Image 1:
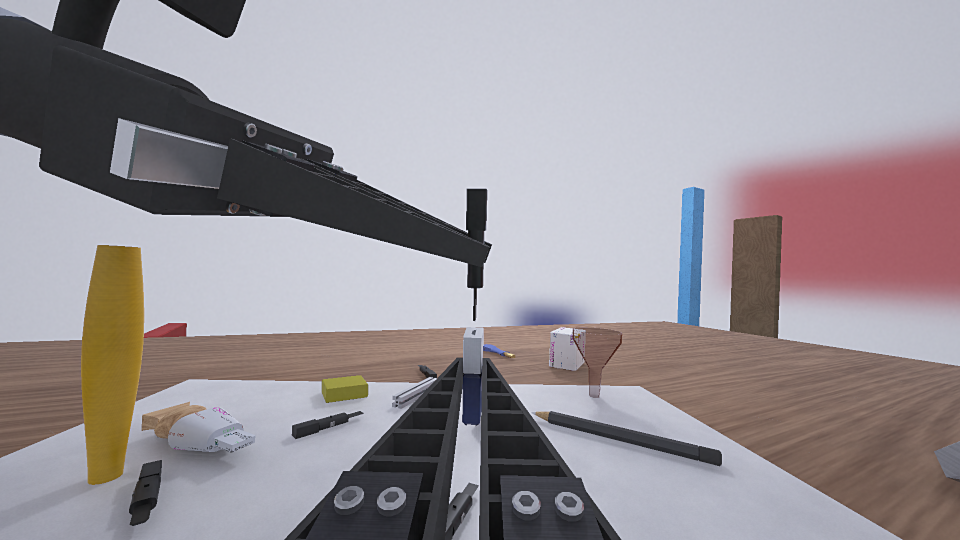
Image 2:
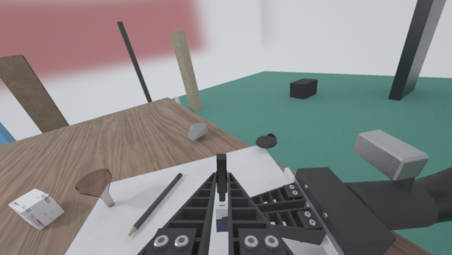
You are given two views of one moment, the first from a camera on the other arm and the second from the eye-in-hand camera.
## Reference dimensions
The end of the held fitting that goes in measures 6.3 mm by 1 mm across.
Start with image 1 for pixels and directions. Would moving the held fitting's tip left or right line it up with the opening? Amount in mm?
0.2 mm left
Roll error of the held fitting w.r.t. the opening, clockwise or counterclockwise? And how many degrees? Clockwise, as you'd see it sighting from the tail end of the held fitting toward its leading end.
Hard to tell from this view: probably between 22° clockwise and 9° counterclockwise. I'd look again from closer, or from another side.
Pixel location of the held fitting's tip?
x=474, y=319
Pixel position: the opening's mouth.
x=473, y=332
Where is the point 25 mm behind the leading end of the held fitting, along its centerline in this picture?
x=475, y=259
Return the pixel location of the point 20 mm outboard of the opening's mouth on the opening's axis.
x=474, y=285
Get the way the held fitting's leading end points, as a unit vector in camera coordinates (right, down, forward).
[-0.02, 0.99, 0.14]
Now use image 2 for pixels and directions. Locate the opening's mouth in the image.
x=222, y=205
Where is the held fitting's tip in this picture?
x=222, y=201
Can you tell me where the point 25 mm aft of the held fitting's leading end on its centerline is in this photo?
x=221, y=181
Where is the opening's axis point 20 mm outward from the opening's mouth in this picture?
x=222, y=190
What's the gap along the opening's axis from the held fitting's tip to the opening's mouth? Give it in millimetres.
5.6 mm
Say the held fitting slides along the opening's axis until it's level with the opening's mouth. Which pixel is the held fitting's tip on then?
x=222, y=205
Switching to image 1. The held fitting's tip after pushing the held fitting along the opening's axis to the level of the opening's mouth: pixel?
x=474, y=332
